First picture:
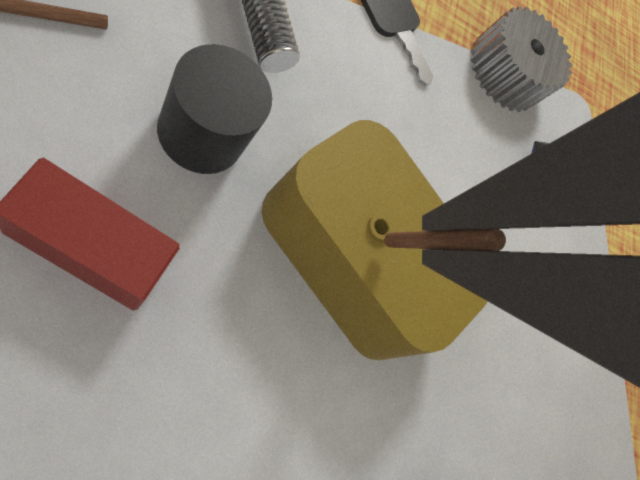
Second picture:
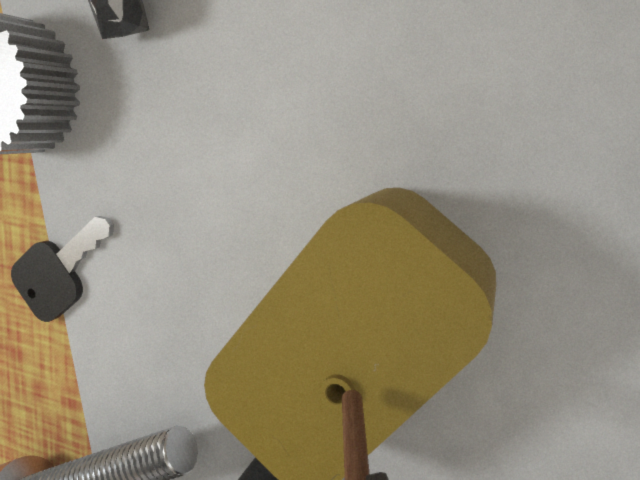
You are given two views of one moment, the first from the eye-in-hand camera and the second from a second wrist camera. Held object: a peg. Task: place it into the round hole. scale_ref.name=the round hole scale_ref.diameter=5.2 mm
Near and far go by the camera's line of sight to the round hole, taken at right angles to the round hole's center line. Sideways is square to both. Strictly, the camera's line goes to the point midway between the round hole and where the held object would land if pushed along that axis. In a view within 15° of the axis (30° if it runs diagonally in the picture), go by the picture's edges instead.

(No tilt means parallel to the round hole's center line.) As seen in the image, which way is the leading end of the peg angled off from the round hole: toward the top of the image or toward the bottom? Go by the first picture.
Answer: top

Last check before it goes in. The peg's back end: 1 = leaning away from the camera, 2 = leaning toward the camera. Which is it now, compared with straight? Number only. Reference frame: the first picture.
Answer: 2

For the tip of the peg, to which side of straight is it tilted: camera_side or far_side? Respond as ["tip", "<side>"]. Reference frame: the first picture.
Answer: ["tip", "far_side"]

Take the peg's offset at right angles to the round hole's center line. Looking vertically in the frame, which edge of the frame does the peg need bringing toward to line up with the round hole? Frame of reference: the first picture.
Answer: The top edge
